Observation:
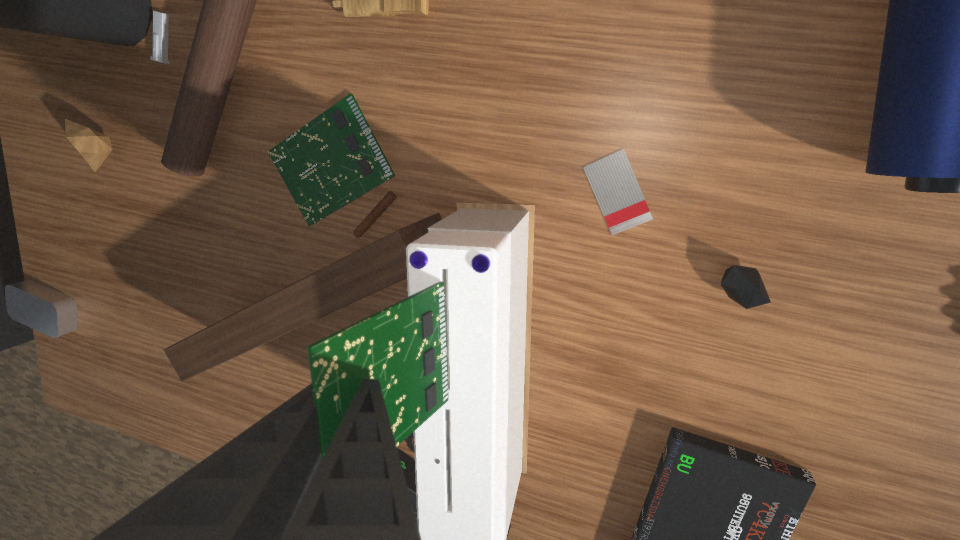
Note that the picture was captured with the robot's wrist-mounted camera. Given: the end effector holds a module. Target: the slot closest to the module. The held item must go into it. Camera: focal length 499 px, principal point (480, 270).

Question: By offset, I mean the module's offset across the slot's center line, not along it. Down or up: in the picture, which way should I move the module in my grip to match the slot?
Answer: up
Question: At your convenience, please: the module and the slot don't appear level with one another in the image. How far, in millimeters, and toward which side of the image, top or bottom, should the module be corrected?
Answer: Toward the top, 4.3 mm
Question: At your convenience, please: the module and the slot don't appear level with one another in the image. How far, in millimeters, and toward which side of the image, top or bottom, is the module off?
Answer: Toward the bottom, 4.3 mm
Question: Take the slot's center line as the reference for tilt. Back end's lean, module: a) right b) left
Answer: b
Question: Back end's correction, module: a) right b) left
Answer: a
